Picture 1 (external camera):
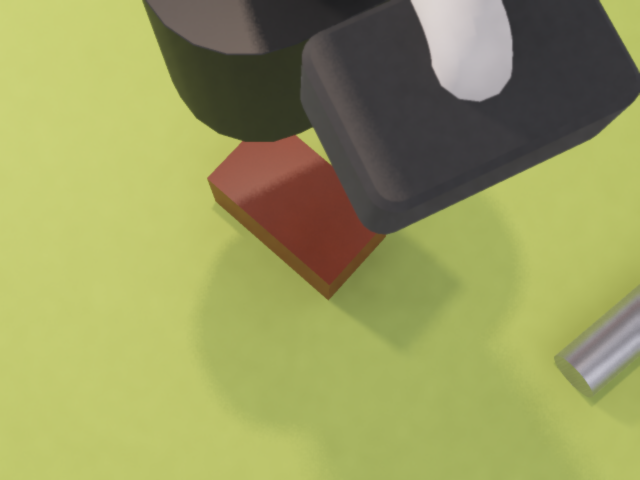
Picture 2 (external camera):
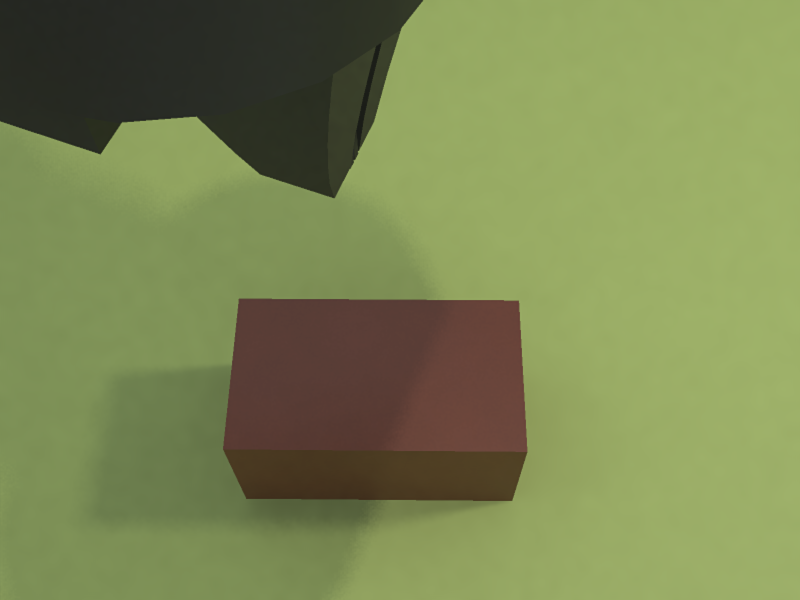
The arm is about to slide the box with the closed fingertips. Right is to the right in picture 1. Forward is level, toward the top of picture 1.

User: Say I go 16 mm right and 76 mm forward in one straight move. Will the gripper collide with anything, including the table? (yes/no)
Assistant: no
